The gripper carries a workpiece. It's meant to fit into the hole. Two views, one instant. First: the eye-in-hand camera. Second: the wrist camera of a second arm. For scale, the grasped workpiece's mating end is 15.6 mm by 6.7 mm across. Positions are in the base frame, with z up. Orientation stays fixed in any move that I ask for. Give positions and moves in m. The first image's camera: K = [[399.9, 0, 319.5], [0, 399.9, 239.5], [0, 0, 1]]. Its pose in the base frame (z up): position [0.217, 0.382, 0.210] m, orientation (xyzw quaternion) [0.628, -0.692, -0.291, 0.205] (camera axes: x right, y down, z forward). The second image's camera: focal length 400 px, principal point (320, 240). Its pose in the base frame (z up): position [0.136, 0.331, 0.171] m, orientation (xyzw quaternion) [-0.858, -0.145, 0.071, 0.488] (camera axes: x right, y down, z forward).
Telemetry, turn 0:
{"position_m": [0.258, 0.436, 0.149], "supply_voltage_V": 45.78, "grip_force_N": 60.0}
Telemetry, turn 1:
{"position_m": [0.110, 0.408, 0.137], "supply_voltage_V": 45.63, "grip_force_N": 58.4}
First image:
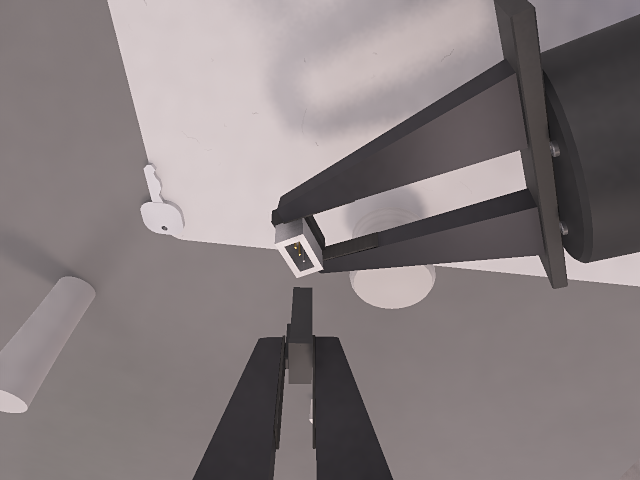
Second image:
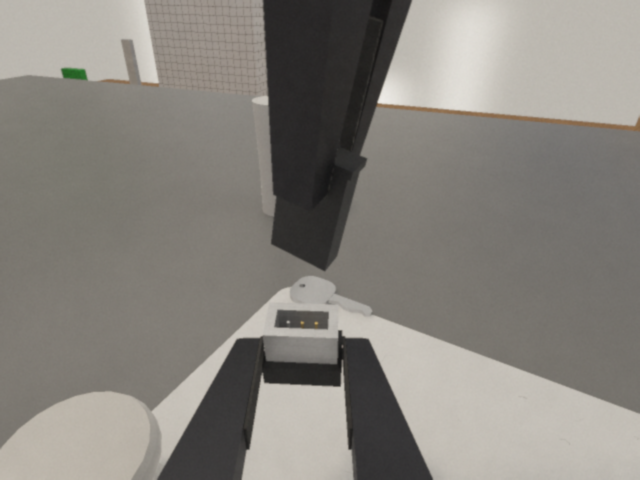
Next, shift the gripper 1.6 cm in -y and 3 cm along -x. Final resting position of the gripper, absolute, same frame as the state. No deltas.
[0.080, 0.392, 0.137]
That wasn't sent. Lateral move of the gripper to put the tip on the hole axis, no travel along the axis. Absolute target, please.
[0.108, 0.409, 0.137]
